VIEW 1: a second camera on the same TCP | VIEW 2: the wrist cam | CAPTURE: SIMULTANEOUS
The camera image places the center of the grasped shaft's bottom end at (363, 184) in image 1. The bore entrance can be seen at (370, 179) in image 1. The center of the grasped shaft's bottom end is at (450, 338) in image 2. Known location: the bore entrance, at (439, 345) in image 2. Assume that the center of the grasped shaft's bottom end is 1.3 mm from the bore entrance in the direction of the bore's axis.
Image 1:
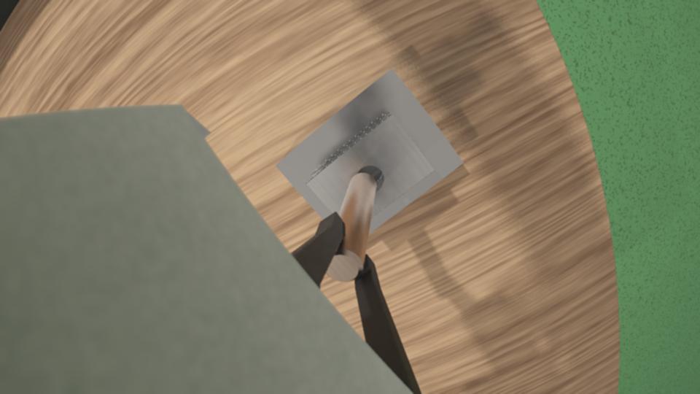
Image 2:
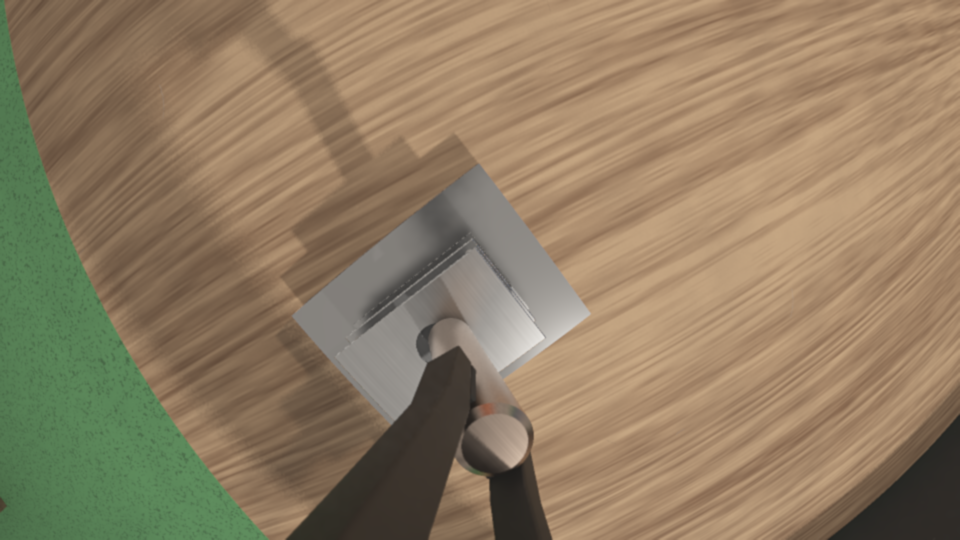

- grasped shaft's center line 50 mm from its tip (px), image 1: (355, 215)
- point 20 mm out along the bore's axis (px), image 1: (370, 186)
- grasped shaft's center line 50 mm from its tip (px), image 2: (464, 373)
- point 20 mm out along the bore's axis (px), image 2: (438, 362)
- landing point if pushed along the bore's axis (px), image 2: (450, 337)
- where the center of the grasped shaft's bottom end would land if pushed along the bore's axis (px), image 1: (363, 183)
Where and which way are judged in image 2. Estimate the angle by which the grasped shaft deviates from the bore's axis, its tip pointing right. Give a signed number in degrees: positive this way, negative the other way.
-5
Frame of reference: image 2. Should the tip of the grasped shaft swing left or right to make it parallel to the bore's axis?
right
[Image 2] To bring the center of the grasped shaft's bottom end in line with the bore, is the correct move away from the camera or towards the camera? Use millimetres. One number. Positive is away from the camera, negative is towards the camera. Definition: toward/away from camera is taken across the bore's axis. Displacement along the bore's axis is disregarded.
3
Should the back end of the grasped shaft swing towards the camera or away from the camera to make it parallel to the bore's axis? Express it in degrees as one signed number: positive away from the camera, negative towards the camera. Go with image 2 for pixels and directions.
7
